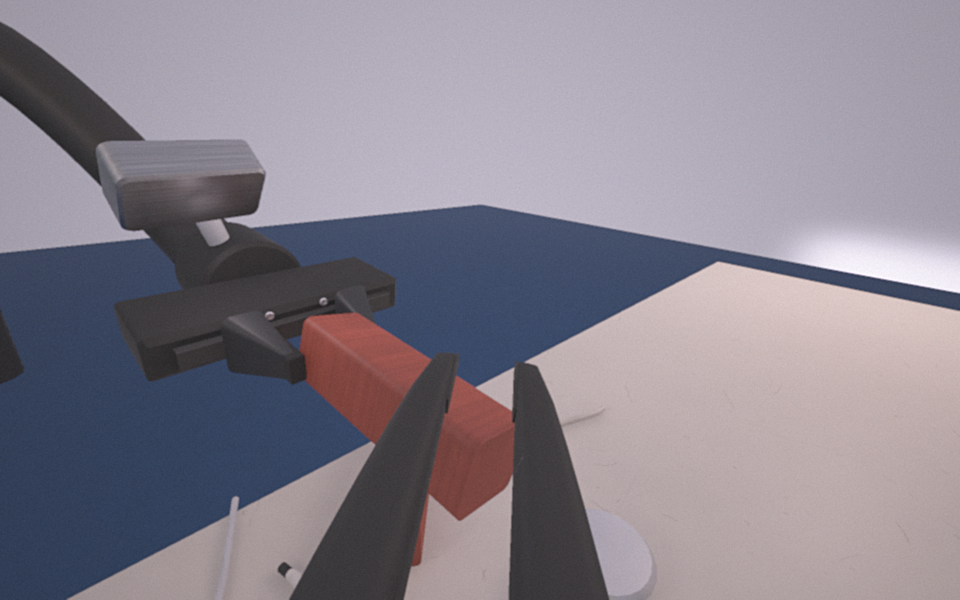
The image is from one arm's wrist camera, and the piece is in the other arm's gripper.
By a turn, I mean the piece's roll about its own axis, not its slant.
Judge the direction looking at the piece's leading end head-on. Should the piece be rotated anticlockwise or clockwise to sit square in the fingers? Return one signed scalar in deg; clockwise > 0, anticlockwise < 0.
-12.7

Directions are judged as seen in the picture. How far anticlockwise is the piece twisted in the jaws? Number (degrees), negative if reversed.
-12.7
